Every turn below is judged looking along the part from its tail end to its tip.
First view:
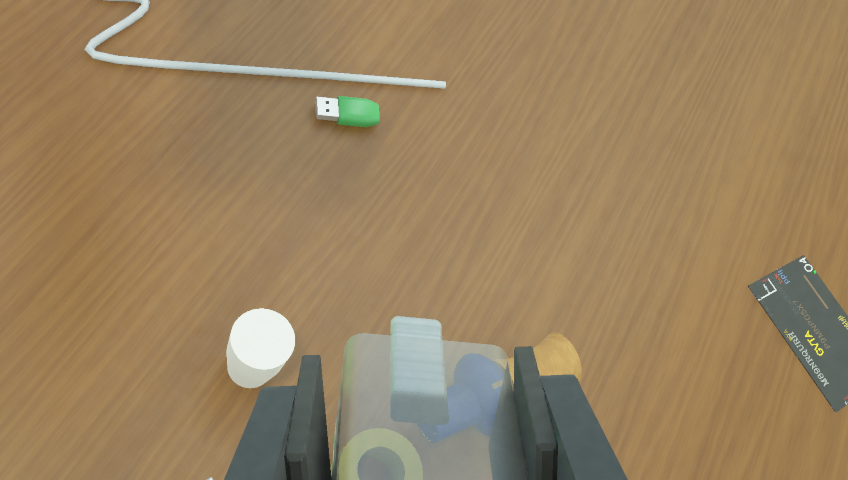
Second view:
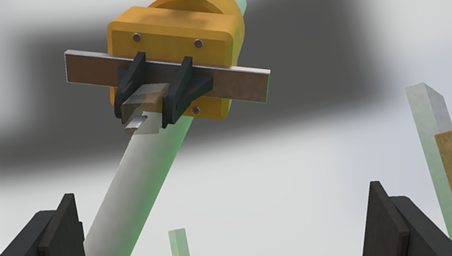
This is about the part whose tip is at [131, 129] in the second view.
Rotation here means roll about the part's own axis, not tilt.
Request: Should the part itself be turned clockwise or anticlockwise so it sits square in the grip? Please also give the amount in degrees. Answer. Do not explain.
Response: 9° anticlockwise
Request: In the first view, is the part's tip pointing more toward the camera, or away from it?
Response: Away
